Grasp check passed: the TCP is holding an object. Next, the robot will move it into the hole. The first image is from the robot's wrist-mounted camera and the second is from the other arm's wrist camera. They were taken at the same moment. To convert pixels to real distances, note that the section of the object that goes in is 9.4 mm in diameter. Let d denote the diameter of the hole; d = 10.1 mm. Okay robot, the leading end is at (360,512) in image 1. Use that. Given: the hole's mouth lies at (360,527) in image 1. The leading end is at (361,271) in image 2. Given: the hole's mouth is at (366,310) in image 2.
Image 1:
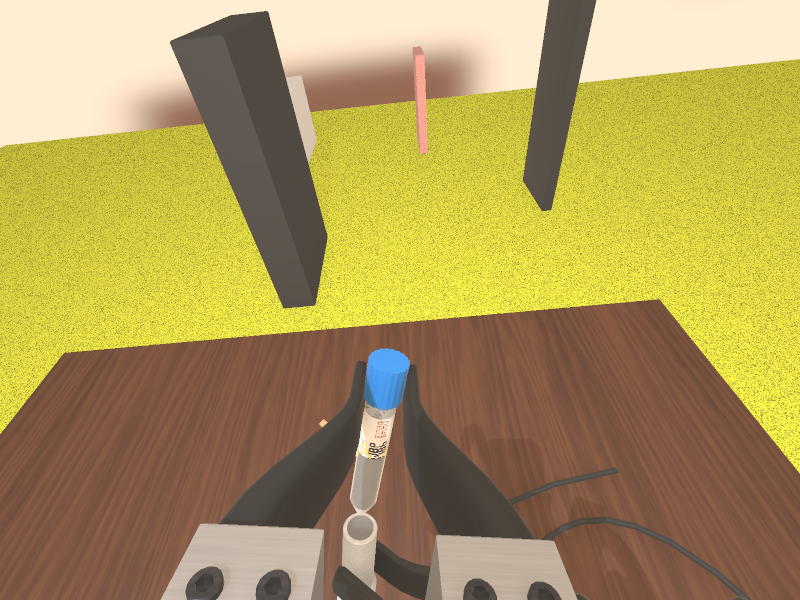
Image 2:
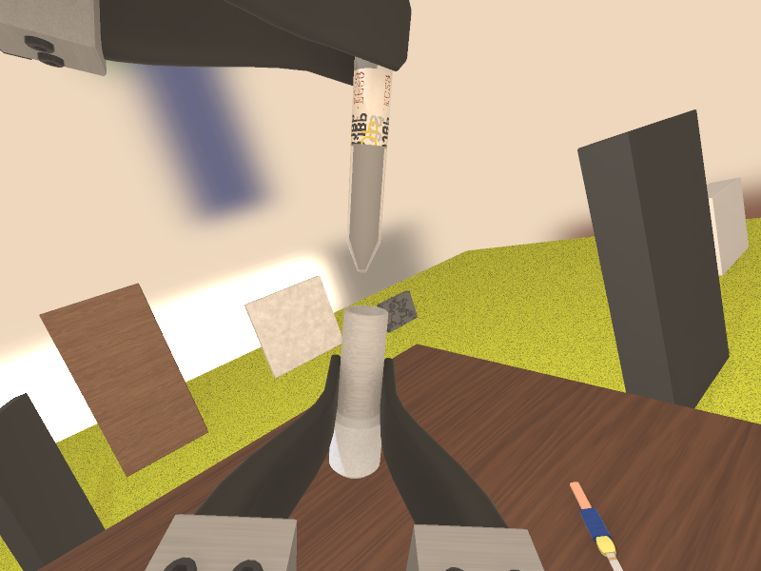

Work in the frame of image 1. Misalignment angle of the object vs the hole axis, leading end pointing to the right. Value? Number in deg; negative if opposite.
-5
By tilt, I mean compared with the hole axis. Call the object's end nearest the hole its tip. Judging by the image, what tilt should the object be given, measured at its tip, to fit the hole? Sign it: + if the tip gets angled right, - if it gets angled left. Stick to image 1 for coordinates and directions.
5°
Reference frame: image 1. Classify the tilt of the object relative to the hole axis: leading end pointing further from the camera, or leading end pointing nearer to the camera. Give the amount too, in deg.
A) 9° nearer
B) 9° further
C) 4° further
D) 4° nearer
C
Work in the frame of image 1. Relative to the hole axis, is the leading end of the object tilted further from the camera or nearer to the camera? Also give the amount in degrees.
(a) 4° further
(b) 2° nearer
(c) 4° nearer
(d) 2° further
a
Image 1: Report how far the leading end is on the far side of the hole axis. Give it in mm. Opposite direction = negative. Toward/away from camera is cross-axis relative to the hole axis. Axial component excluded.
-2.4
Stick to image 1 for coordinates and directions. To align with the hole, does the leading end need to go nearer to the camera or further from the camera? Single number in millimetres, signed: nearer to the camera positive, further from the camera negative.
-2.4
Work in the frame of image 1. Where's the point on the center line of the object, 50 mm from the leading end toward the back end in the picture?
(380,407)
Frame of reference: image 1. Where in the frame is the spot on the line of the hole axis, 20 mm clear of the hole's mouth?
(362,489)
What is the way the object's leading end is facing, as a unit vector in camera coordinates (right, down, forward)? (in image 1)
[-0.17, 0.88, 0.44]
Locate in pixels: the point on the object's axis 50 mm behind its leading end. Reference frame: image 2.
(373,74)
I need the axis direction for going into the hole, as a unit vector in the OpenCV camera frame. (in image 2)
[-0.08, 0.98, 0.16]
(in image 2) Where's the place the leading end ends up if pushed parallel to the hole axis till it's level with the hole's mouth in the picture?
(358,310)
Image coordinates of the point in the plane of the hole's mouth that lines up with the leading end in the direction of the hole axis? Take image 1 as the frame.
(359,533)
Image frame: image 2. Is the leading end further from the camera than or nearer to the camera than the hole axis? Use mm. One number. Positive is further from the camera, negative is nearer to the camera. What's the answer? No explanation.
-1.0
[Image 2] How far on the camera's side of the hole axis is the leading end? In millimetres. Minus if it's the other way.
1.0
